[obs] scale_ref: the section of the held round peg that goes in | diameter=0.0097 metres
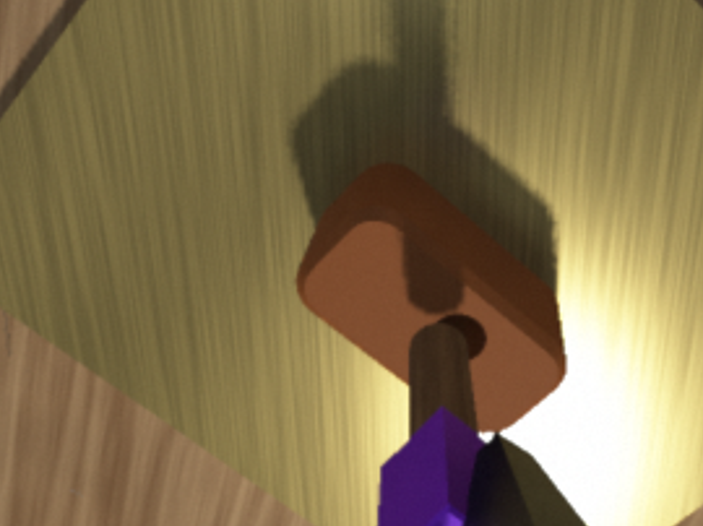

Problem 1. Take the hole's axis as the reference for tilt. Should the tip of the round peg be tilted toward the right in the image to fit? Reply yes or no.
yes
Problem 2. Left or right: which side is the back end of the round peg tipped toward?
Right
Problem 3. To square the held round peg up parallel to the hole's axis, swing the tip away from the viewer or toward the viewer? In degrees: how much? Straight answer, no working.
Toward, 6.5°
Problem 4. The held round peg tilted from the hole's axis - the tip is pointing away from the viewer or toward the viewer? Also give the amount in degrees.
Away, 6.5°
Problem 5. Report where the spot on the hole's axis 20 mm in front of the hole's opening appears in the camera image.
(454, 410)
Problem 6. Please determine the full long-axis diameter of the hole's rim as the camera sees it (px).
57 px
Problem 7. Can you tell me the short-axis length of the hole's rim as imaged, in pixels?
48 px
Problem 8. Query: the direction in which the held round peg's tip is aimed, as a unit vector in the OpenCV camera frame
[-0.04, -0.30, 0.95]
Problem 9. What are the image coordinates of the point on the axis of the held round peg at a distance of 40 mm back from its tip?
(447, 504)
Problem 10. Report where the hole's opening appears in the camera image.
(458, 338)
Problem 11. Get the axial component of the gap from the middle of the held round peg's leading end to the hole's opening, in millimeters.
7 mm
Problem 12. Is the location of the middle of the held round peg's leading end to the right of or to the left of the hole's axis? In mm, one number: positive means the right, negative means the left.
-3
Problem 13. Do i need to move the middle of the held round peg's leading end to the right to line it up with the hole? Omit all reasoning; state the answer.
Yes
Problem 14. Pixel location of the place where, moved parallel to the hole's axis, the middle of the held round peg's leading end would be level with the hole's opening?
(440, 326)
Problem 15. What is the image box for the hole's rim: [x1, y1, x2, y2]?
[429, 314, 486, 362]
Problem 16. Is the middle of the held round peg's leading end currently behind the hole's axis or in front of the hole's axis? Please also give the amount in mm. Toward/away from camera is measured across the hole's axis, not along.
In front, 2 mm
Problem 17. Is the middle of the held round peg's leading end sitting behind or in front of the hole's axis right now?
In front
